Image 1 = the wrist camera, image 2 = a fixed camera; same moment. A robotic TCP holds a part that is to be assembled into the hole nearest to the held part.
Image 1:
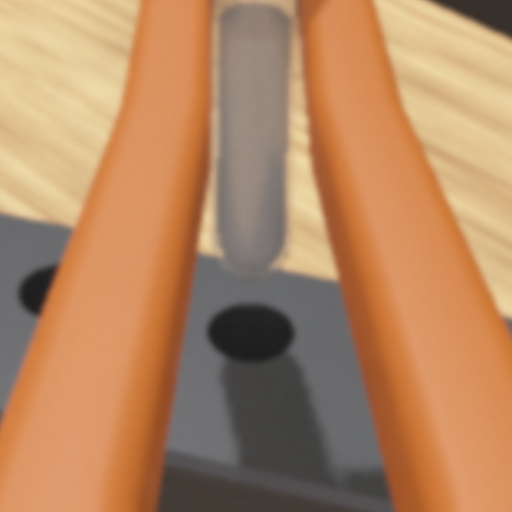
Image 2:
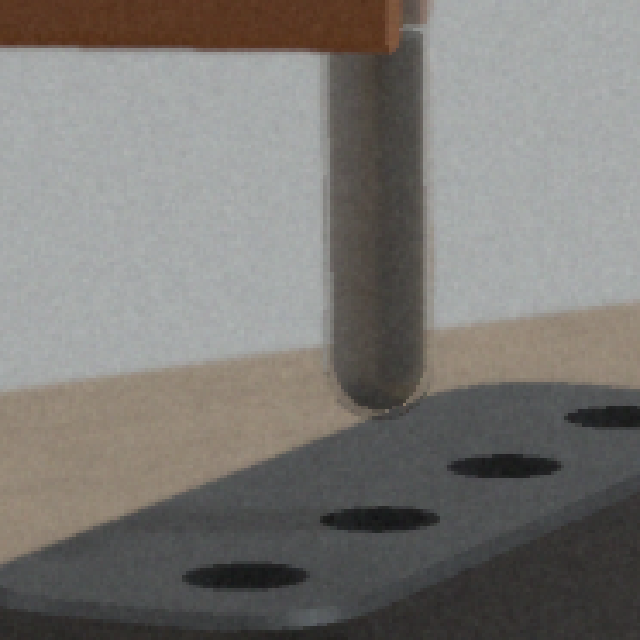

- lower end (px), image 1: (251, 270)
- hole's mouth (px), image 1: (250, 332)
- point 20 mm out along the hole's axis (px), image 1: (252, 179)
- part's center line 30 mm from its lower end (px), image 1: (254, 30)
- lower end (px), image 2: (379, 418)
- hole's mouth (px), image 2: (380, 519)
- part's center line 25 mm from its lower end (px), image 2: (376, 110)
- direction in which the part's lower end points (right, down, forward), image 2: [-0.02, 0.98, 0.19]
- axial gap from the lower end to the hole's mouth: 8.2 mm
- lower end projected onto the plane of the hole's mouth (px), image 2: (380, 519)
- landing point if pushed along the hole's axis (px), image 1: (250, 331)
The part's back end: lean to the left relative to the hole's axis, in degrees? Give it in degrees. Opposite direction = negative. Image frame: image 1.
0
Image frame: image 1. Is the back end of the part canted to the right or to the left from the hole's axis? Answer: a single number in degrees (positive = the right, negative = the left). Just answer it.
0
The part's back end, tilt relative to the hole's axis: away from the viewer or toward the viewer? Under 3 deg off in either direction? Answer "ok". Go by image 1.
ok
